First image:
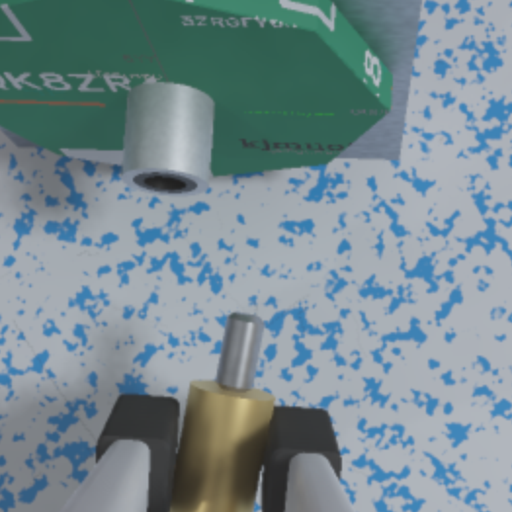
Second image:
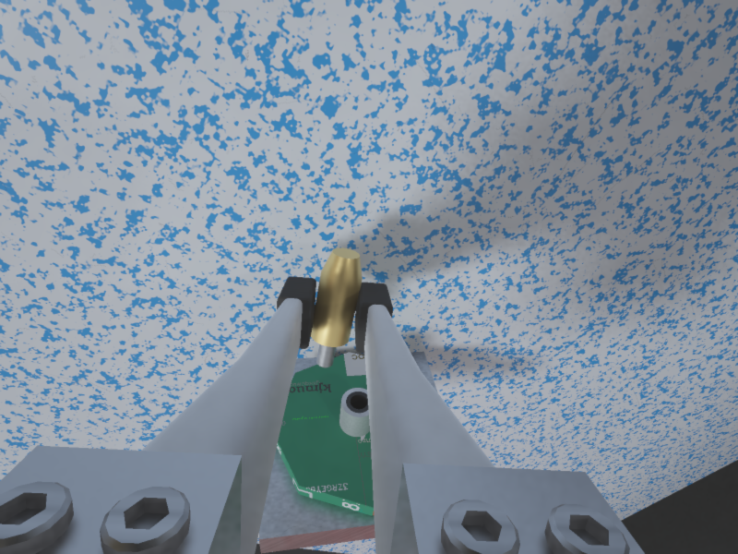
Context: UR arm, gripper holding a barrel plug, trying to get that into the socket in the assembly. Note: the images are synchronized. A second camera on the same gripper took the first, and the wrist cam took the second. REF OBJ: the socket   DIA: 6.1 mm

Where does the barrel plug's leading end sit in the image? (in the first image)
(247, 314)
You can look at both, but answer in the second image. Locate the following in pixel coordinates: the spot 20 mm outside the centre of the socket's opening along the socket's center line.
(363, 364)
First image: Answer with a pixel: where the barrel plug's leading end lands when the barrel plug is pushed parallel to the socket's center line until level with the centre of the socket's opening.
(254, 192)
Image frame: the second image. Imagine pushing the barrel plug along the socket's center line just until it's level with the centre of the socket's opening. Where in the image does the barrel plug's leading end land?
(322, 397)
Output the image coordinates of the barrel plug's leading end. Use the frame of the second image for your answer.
(324, 364)
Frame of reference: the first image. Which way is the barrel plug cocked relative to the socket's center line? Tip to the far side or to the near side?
Near side
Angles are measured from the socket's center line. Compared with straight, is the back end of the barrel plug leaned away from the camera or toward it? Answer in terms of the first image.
Away from the camera
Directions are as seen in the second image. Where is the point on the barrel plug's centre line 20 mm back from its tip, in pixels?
(334, 311)
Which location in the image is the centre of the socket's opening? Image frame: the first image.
(165, 183)
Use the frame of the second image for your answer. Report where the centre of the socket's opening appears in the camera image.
(358, 401)
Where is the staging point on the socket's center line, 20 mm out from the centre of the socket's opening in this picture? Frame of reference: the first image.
(155, 322)
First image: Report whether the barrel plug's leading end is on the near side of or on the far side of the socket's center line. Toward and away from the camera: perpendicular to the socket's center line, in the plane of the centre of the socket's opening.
Far side
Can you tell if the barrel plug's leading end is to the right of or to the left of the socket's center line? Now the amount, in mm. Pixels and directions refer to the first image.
Right, 12.8 mm
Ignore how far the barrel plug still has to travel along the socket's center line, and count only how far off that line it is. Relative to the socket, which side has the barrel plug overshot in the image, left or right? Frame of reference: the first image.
Right
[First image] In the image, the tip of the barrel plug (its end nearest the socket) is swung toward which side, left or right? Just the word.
right
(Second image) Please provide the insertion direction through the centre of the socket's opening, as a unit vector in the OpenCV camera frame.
[-0.09, 0.79, 0.61]
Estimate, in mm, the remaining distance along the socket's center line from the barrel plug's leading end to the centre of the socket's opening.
17.7 mm
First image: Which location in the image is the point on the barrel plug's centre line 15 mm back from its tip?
(228, 416)
